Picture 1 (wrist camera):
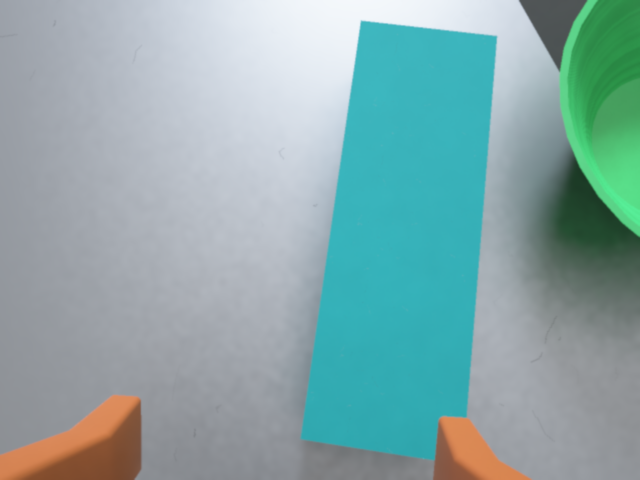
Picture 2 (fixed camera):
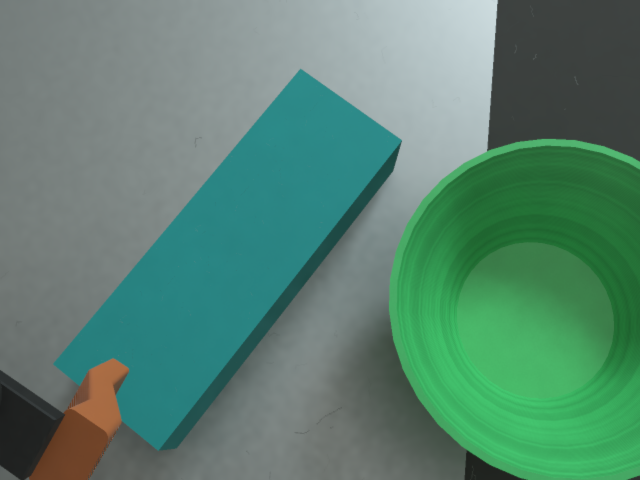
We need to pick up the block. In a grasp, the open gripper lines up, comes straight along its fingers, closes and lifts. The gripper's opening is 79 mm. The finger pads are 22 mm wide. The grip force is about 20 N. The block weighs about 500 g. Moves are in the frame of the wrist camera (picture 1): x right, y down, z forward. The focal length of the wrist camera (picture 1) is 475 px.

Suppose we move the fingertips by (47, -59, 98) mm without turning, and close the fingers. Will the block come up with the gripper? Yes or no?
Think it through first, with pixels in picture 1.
Open fingertips: (318, 227) and (485, 236)
Their height above the table: 23 mm
Way in: clear.
The fingers overlap it by 29 mm from their tips.
Width at the pads: 65 mm
Once gripped, the pads press on it about 5° from head-on.
Weight: about 500 g
Center of mass: (399, 232)
The pads can hold that.
Answer: Yes
